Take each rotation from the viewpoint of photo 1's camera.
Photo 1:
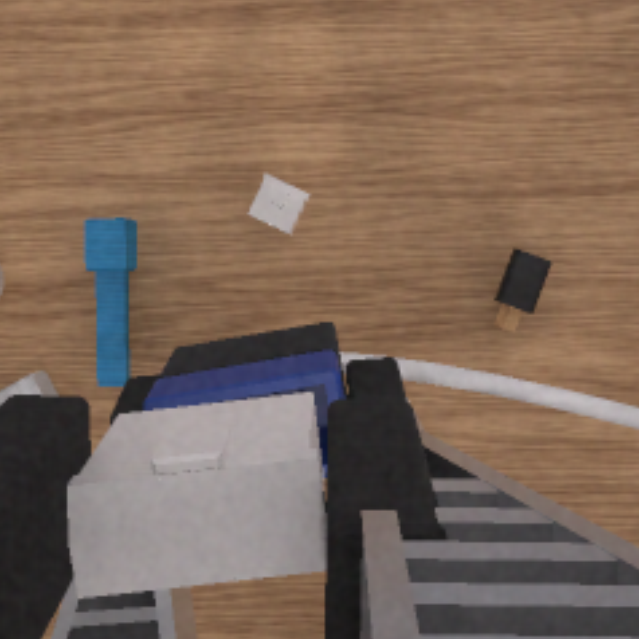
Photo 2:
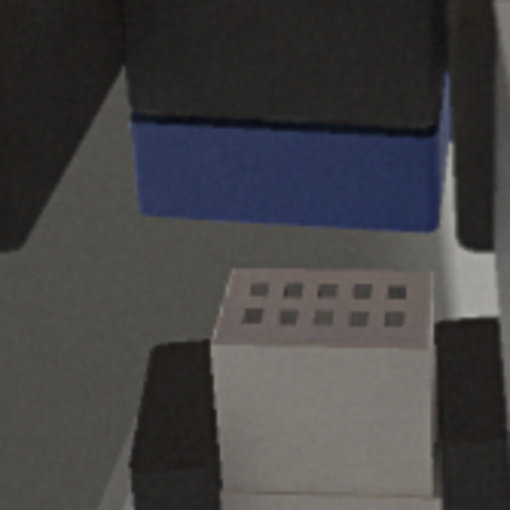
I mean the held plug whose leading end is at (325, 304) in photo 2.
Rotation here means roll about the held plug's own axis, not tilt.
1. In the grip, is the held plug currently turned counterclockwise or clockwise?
counterclockwise
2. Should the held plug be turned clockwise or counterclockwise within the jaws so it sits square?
clockwise
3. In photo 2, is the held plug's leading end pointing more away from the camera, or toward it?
toward
